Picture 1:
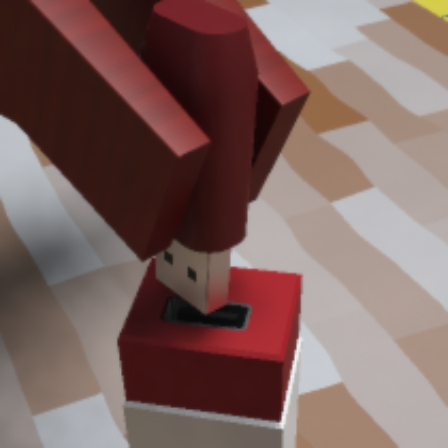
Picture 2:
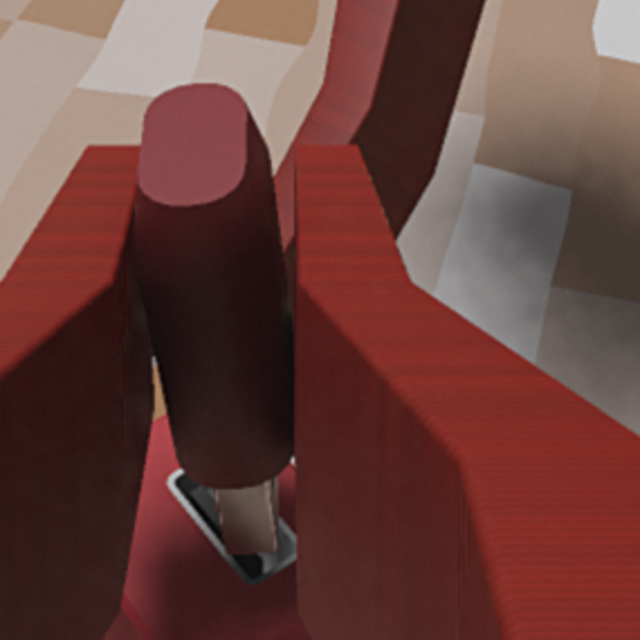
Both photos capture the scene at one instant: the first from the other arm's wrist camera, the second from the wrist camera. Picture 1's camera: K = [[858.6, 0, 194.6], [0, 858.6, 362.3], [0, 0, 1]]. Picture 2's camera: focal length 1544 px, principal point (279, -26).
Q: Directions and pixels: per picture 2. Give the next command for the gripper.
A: Tilt the held part's tail end 5° right, pivoting on its leading end. Roll it 37° counterclockwise, as seen from its tail end. Move the held part 1.7 mm left and 1.3 mm away from the camera. Then push it straight in.
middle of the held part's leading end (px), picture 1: (191, 291)
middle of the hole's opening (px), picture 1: (206, 312)
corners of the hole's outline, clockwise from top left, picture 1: (170, 297), (249, 306), (243, 329), (162, 319)
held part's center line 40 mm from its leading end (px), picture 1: (199, 27)
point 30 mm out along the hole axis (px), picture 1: (198, 143)
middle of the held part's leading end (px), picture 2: (253, 494)
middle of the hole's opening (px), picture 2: (233, 514)
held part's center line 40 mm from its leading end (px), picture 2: (195, 156)
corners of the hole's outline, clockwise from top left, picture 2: (170, 481), (217, 452), (299, 550), (251, 582)
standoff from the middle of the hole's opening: 4.7 mm
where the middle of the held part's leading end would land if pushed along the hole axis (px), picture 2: (253, 526)
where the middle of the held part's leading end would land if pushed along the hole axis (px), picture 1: (192, 314)
